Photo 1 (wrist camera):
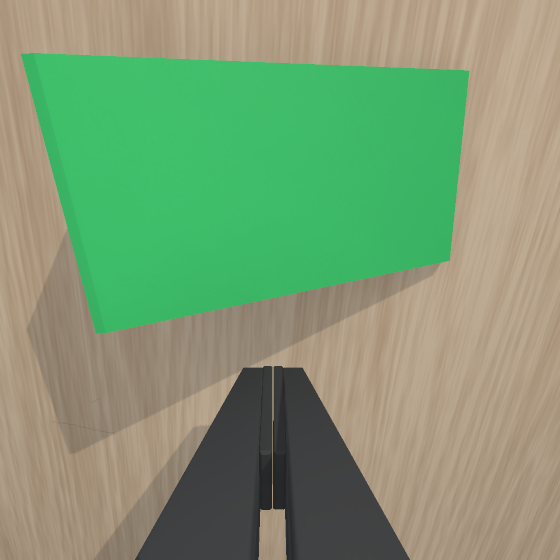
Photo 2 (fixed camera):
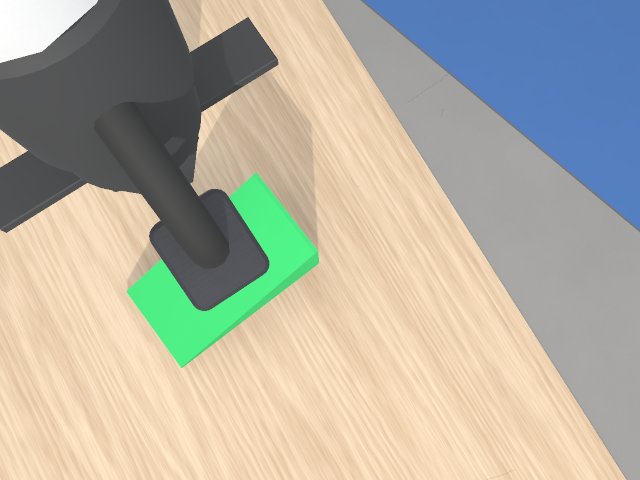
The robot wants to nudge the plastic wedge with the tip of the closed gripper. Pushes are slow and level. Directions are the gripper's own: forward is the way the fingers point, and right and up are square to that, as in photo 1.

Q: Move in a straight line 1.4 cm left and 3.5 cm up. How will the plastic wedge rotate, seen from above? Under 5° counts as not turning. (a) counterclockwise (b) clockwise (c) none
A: b
